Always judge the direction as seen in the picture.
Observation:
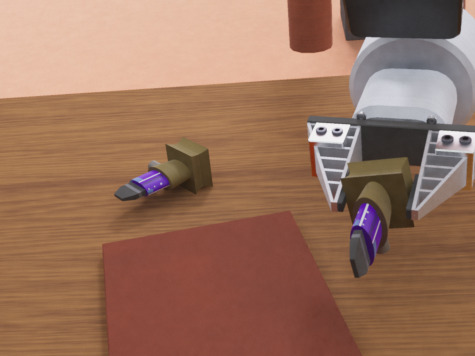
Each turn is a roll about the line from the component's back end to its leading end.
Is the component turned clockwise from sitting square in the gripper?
No
